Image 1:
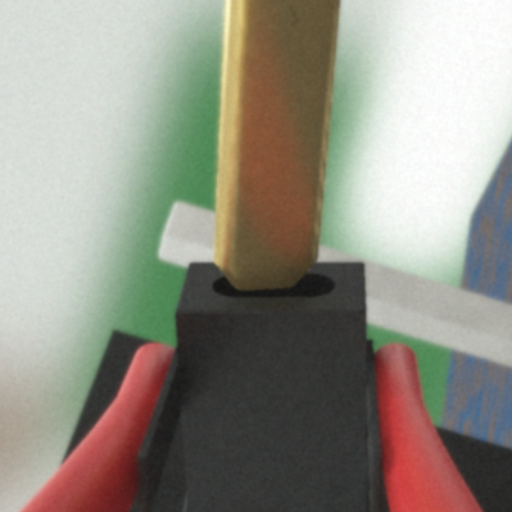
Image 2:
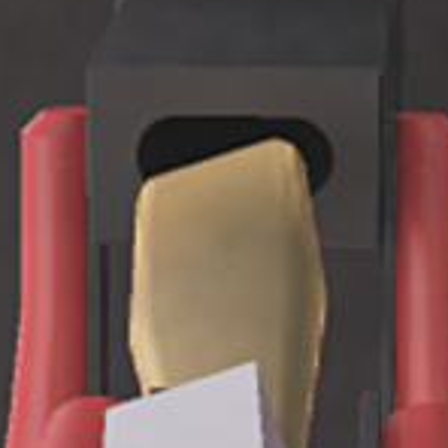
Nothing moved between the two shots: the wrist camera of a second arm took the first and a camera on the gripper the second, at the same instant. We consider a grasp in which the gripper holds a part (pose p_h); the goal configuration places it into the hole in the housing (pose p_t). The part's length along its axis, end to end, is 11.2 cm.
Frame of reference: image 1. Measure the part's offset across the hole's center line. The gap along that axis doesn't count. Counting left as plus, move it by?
-1 mm

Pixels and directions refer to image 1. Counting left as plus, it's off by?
1 mm

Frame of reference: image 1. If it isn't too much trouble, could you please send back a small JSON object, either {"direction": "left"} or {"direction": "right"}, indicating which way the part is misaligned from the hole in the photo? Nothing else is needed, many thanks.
{"direction": "left"}

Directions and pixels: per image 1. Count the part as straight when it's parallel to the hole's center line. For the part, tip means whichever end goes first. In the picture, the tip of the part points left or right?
left

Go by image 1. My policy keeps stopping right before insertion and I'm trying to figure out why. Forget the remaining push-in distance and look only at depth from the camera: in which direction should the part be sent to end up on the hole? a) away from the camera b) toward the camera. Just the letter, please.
a

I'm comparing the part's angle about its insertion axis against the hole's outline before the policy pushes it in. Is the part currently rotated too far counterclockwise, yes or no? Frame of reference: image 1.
Yes.
